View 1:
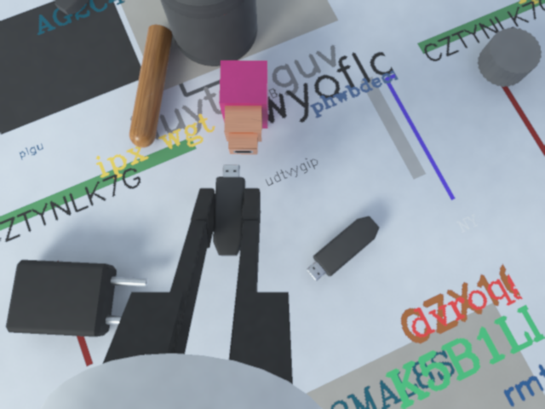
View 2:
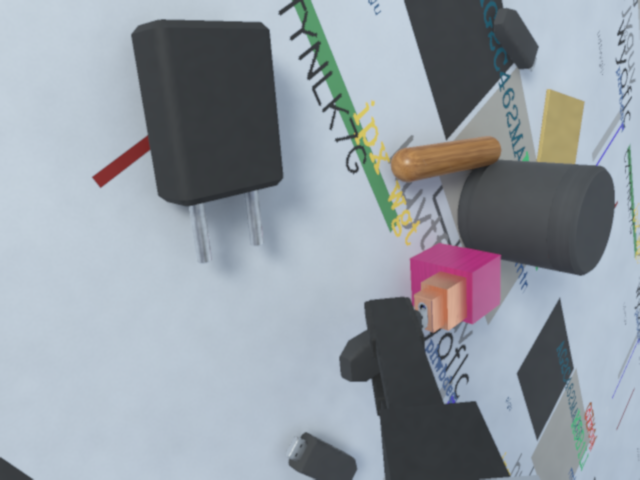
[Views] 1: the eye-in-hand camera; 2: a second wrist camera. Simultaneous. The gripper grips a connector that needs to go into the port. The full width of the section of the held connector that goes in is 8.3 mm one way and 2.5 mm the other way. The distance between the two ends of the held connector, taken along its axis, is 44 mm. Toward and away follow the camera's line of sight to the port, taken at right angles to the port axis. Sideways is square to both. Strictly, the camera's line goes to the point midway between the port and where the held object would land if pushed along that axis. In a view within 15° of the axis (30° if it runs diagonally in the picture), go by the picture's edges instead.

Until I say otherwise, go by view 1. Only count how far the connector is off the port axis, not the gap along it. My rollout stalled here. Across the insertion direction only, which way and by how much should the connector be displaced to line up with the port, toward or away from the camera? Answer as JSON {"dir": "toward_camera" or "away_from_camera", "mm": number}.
{"dir": "away_from_camera", "mm": 7.4}
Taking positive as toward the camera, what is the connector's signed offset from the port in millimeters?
+7.4 mm
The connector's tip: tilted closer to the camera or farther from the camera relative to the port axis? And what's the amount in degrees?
0.0 degrees
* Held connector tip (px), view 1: (231, 165)
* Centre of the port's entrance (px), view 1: (243, 151)
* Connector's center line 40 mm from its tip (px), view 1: (228, 247)
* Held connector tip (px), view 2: (424, 317)
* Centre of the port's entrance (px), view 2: (423, 313)
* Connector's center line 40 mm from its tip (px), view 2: (353, 363)
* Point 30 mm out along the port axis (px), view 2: (375, 345)
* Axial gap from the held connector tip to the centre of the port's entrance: 9.8 mm
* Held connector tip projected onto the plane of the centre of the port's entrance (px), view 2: (439, 307)
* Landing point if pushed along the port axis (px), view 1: (232, 146)
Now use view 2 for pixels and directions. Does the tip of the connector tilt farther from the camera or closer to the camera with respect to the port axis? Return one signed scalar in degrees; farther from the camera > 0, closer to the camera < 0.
0.4
